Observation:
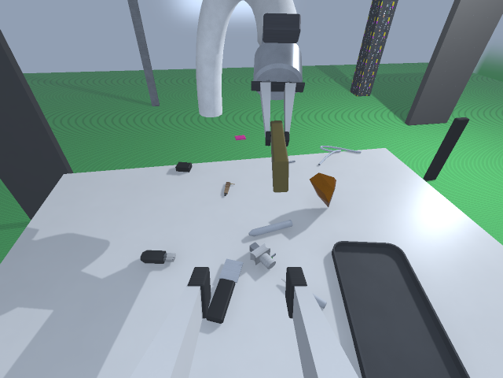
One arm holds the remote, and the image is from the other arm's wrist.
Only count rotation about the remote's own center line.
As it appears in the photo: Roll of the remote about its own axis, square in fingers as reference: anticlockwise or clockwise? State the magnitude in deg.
4 degrees anticlockwise
